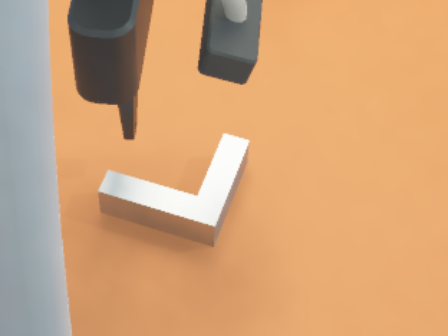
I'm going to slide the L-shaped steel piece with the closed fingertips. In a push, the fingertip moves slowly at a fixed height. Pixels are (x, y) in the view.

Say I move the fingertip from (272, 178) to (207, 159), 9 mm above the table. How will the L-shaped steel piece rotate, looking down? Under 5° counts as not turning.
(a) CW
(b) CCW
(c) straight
b
